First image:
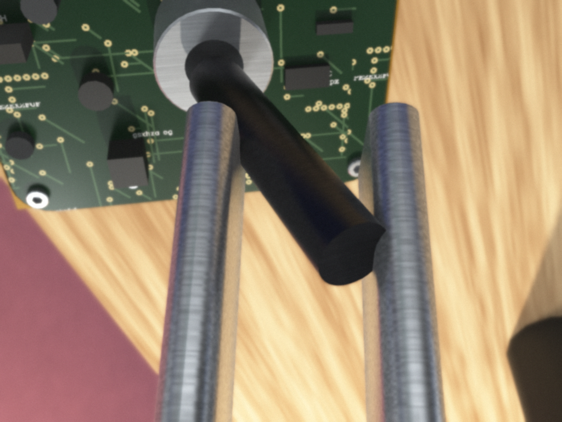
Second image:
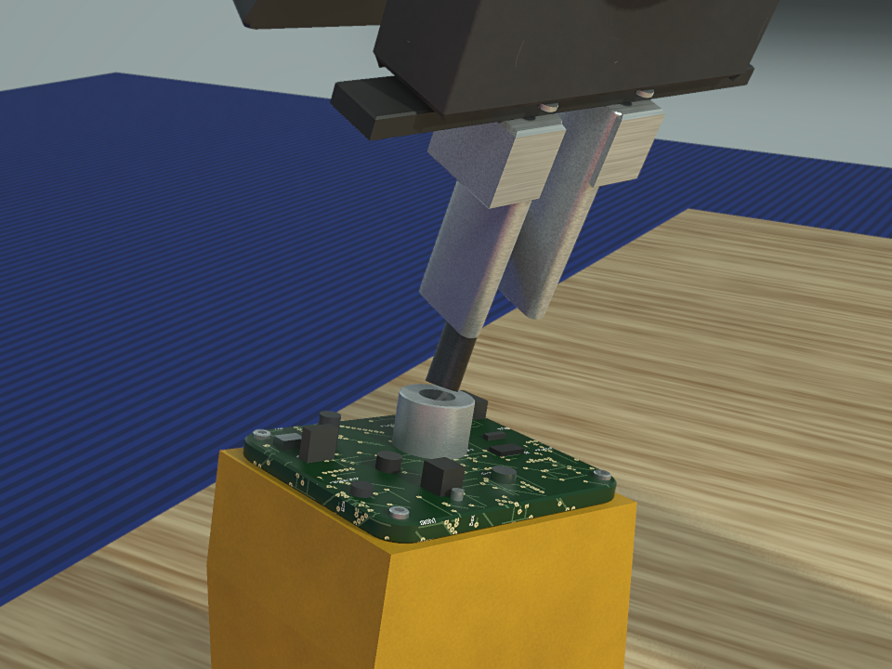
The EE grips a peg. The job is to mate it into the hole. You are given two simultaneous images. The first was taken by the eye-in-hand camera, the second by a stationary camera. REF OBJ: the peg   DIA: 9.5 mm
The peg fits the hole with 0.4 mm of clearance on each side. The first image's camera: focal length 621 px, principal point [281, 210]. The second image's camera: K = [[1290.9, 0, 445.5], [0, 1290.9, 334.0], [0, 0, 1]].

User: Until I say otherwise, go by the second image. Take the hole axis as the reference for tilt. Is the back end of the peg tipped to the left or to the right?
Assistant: right
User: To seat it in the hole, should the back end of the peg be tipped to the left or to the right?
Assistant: left
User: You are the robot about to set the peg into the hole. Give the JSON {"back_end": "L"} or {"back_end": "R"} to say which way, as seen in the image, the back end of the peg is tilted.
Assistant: {"back_end": "R"}
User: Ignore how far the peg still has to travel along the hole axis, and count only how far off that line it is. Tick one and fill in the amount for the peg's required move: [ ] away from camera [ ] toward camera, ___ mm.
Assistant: Away from camera, 0.9 mm
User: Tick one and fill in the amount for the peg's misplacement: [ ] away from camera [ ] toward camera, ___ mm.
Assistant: Toward camera, 0.9 mm
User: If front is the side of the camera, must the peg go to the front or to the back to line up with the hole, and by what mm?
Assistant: To the back, 0.9 mm.
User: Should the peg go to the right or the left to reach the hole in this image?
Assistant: The left
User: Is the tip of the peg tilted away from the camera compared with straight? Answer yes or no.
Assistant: no
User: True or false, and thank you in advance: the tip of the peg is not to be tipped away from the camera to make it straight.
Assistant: False
